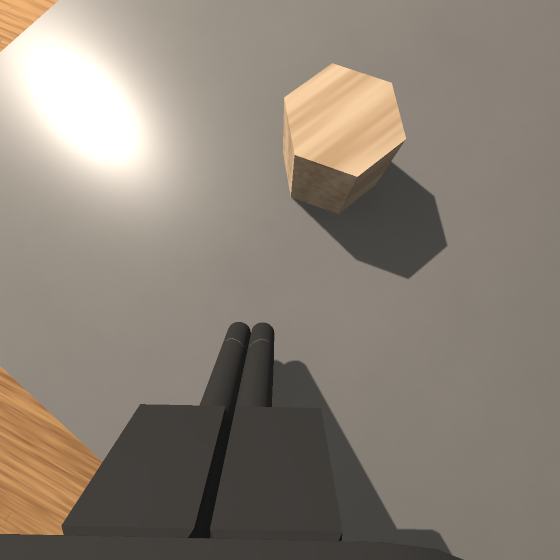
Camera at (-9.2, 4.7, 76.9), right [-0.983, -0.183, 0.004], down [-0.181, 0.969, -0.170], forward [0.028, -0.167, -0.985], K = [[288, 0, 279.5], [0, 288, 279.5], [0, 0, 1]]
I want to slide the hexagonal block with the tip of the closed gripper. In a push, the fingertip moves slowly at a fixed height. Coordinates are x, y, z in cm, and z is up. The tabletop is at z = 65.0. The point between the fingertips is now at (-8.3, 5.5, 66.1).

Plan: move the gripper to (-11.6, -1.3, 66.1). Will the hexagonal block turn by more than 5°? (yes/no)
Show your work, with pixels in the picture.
The push goes from (251, 345) to (365, 192).
In the picture, it goes mostly up.
The center of mass is at (335, 146). Projected to the push's height, it's at (333, 153).
The push's line passes right of the center of mass.
Pushing up, right of the center of mass, turns it counterclockwise.
Answer: yes

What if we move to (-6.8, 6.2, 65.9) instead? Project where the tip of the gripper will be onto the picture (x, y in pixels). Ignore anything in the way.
(210, 358)
